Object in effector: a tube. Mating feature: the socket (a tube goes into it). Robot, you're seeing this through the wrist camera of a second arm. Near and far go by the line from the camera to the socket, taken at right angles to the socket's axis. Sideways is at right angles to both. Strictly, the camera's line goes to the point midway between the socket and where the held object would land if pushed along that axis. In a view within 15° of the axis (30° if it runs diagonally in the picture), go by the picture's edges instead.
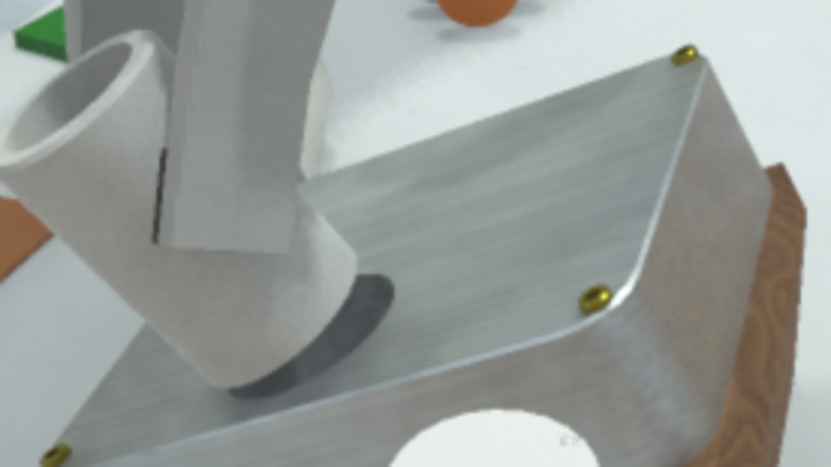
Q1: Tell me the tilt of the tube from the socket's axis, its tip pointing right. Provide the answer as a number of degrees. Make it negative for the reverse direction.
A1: 9
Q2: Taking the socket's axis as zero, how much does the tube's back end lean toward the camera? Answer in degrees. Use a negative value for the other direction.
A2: 3
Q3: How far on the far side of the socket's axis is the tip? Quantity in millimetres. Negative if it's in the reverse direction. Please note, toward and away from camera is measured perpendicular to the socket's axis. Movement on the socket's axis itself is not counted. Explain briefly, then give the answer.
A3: Tip at (280, 313), socket at (310, 334)
Gap along the axis ≈ 6.5 mm
Pushed straight in, it lands at (300, 342)
Its miss has a component of 1.6 px toward the camera
Scale that way ≈ 2.28 px/mm
Offset = 1.6 / 2.28 = 0.7 mm
So: -0.7
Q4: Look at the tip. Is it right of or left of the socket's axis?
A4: left
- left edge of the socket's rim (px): (226, 389)
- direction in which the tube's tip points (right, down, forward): [0.51, 0.70, 0.49]
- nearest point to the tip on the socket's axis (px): (290, 305)
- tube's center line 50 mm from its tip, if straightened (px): (111, 67)
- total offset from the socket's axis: 2.3 mm
